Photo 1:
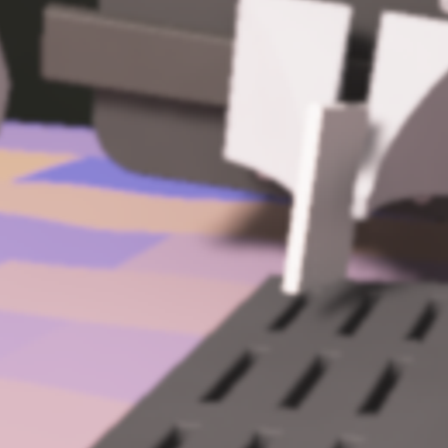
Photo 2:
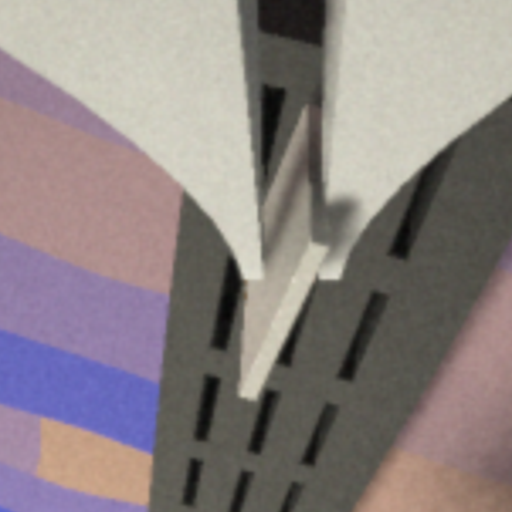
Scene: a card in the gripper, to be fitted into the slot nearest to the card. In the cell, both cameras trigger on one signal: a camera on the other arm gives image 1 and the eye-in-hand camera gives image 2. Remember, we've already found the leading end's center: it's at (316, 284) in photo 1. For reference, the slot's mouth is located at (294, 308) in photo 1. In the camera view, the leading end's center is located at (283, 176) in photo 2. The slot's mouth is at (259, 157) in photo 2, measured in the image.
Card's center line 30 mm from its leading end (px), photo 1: (340, 117)
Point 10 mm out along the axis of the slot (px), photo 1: (292, 254)
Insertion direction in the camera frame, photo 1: [-0.01, 0.95, 0.31]
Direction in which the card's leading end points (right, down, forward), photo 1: [-0.16, 0.97, 0.18]
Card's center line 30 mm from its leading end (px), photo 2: (281, 316)
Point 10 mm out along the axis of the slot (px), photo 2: (246, 201)
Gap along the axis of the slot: 4.4 mm
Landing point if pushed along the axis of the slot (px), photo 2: (288, 158)
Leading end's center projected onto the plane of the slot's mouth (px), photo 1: (317, 308)
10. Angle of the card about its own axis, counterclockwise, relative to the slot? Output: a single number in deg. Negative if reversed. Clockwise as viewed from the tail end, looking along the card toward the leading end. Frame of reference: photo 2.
-8.0
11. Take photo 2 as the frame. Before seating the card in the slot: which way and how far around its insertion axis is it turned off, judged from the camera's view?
clockwise 8.0°
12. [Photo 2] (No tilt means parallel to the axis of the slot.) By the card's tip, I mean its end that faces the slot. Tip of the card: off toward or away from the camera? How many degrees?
Away, 9.4°
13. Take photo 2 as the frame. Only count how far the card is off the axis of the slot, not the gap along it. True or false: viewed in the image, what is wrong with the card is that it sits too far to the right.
True
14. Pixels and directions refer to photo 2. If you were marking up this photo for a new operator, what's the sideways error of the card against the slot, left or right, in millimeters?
Right, 3.9 mm
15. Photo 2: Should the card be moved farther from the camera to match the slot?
Yes
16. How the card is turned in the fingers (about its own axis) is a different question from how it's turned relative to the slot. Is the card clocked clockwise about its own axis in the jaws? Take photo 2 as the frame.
Yes
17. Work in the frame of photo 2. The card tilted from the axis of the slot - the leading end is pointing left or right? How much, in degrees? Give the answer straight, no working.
Left, 6.4°
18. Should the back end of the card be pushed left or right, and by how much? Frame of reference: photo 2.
Left, 6.4°
